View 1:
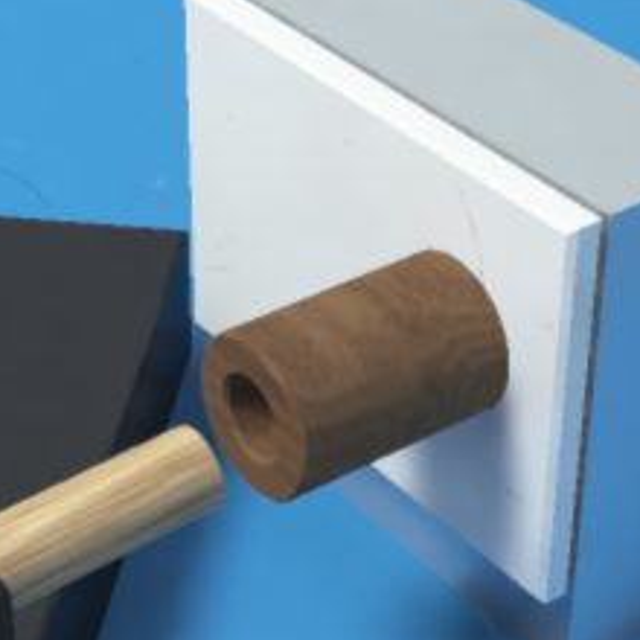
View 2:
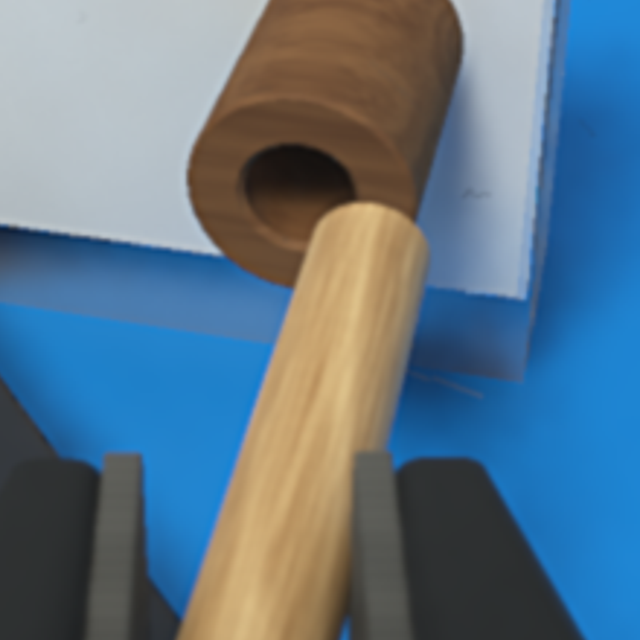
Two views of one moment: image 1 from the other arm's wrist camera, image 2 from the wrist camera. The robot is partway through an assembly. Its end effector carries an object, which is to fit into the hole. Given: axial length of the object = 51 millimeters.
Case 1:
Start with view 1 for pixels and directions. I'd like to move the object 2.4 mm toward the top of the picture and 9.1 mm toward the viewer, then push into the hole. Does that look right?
Not yet. That move goes the wrong way. Swing the object's tail end 2° toward the top of the picture, pivoting on its tip. Shift the object 2.4 mm toward the top of the picture and 9.1 mm away from the viewer. Then slide it straight in.

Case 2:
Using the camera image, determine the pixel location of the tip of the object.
(198, 466)

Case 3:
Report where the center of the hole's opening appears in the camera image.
(250, 418)

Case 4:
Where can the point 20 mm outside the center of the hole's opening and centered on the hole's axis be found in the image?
(93, 486)

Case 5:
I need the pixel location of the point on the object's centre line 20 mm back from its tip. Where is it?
(31, 549)

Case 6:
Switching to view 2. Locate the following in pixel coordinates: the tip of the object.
(370, 252)

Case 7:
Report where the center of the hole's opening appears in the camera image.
(298, 197)

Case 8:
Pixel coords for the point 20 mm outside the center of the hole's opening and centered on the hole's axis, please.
(240, 344)

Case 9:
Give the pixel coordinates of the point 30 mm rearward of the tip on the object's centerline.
(285, 549)

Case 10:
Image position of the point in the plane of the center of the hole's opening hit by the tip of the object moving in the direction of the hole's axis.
(398, 166)

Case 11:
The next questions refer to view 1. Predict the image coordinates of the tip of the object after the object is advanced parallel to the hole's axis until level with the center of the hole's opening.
(295, 423)
